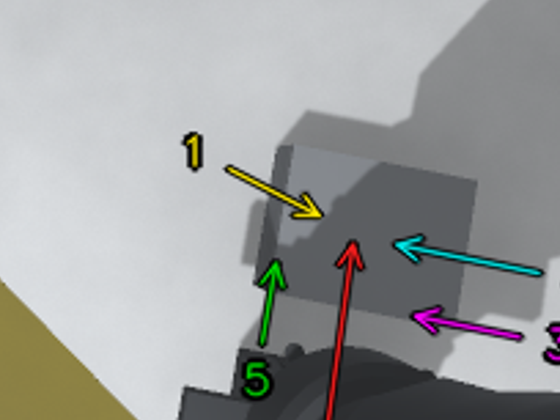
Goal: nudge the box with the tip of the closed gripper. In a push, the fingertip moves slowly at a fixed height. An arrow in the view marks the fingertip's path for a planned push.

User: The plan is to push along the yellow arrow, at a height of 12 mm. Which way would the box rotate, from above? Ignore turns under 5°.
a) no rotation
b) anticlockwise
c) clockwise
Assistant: a
